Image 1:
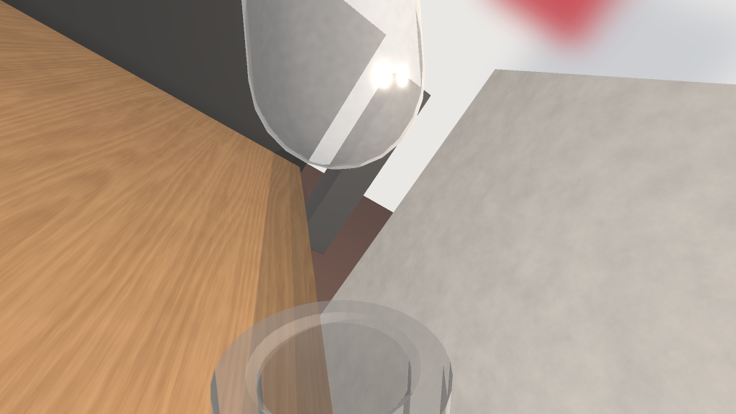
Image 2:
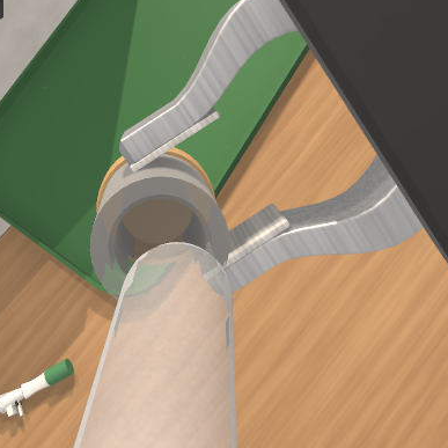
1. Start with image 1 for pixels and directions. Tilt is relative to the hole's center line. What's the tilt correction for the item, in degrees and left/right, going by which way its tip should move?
4.0° left
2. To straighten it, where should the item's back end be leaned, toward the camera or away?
It should be leaned toward the camera.
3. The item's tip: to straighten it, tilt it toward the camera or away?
Away, by 13.4°.
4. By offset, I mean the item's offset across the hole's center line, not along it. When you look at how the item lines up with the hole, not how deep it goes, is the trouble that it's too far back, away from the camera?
No
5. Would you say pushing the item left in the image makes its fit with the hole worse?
No
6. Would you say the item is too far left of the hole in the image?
No
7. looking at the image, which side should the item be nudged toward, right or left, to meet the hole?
left
